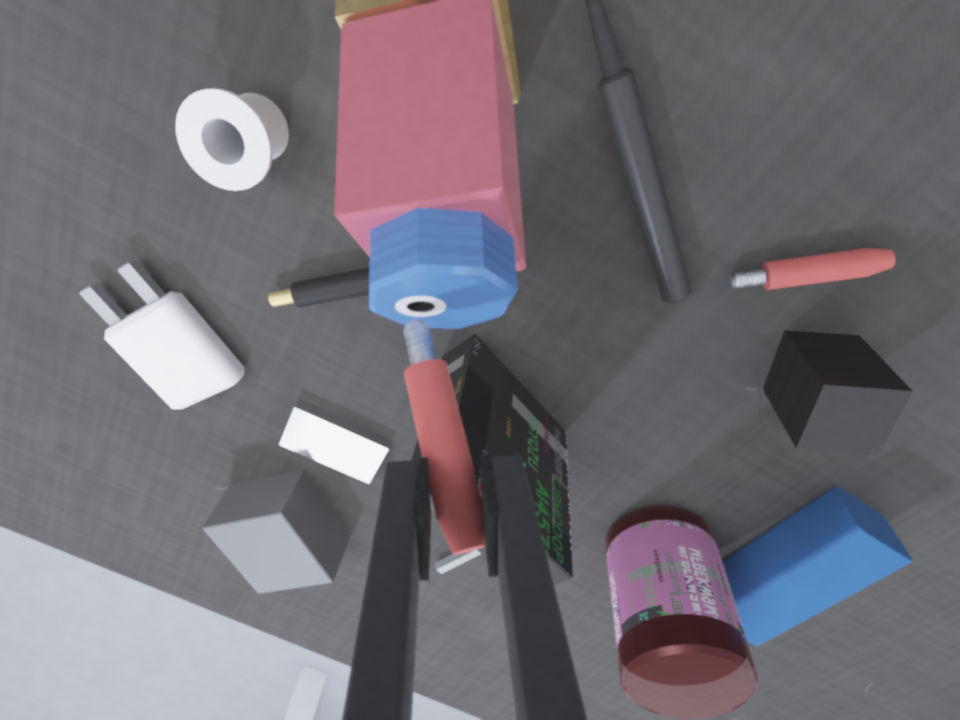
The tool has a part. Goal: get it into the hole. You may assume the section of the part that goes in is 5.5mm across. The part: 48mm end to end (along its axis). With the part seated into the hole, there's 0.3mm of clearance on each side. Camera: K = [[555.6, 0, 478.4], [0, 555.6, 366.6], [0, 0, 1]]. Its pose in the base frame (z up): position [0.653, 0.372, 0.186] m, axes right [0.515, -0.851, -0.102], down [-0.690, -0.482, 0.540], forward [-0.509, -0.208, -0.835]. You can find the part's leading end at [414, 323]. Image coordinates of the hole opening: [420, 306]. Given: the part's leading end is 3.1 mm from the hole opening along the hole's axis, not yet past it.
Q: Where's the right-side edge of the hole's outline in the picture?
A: [435, 306]

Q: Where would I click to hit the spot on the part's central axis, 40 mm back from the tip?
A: [458, 506]

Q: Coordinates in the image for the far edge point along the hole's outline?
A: [420, 312]

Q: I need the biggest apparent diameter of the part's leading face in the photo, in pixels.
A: 18 px

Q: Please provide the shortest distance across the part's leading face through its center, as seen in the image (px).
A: 8 px

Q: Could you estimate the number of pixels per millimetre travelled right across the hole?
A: 4.7

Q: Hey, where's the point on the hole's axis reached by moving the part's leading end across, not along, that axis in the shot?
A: [420, 319]

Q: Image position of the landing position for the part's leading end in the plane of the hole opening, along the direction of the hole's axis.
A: [414, 310]

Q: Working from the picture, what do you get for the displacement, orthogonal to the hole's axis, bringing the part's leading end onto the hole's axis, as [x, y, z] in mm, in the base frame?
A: [2.2, -0.5, 1.1]

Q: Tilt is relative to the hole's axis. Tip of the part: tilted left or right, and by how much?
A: Left by 11°

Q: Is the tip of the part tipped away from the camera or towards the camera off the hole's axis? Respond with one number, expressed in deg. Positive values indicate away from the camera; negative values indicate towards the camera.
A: 7

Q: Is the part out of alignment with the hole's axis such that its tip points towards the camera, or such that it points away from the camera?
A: Away

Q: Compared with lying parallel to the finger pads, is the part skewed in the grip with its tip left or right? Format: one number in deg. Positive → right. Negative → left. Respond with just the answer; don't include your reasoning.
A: -11

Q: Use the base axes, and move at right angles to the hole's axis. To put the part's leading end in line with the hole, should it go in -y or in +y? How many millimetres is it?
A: -y, 1 mm

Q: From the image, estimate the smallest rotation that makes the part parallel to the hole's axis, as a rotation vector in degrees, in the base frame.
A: [-5, -9, -8]

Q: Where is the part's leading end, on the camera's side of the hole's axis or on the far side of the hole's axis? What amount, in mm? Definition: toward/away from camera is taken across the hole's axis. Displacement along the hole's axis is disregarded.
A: Far side, 2 mm

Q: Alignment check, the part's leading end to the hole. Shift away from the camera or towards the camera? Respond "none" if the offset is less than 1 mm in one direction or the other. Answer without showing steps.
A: Towards
